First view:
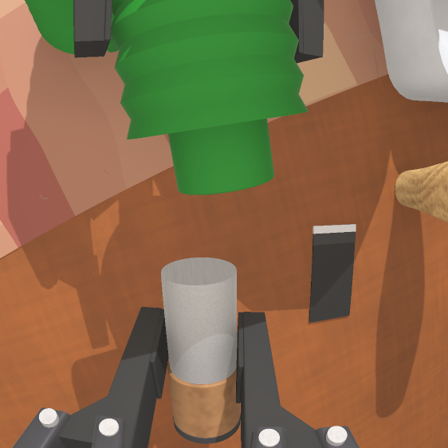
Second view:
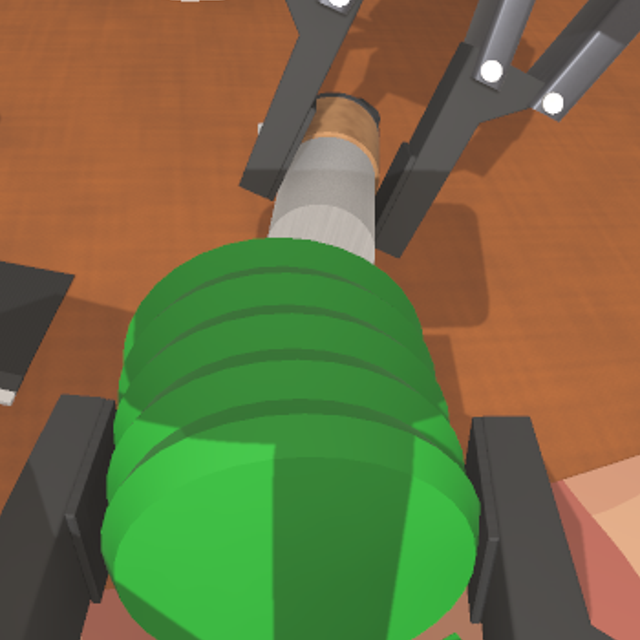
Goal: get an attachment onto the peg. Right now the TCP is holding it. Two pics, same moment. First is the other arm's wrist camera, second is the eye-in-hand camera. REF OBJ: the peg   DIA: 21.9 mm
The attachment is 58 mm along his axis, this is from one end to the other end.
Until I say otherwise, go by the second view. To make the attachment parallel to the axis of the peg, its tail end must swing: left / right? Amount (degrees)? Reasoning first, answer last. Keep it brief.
Leading end at (270, 308)
50 mm back along its center line: (291, 534)
If it were straight, that would be at (232, 533)
The difference has a component of 59.1 px right
At about 7.93 px/mm, that's 59.1 / 7.93 = 7.5 mm
Its tail end leans asin(7.5 / 50) = 9° that way, so its leading end points left
Answer: left, 9°

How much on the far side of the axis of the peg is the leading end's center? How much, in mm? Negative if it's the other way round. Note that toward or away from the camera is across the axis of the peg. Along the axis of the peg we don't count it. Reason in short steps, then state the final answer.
The second view: leading end at (270, 308), peg at (320, 252)
The first view: leading end at (226, 182), peg at (198, 270)
Let g be the gap along the axis, d the offset away from the second view's camera, and s the offset to the right in the second view
s ≈ -7.8 mm
In the second view it looks 10.5 mm out along the axis: 0.52 g + 0.85 d + 0.04 s = 10.5
In the first view it looks 23.1 mm out along the axis: 0.93 g + 0.36 d - 0.07 s = 23.1
Solving: g = 25.3 mm, d = -2.8 mm
Answer: -2.8

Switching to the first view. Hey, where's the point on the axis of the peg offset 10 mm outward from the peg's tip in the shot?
(197, 236)

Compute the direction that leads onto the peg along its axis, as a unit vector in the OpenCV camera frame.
[0.00, 0.97, 0.26]

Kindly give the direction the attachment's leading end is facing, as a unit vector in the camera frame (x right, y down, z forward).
[0.14, 0.94, 0.31]

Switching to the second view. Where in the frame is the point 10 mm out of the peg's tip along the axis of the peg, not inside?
(317, 280)

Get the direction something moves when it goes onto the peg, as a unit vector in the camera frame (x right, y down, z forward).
[-0.03, -0.47, 0.88]

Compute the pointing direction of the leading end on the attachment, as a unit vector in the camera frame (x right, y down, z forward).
[-0.17, -0.48, 0.86]

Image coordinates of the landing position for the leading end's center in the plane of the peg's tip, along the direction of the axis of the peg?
(283, 235)

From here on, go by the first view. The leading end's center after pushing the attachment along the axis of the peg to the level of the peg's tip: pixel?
(227, 270)

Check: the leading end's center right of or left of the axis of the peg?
right
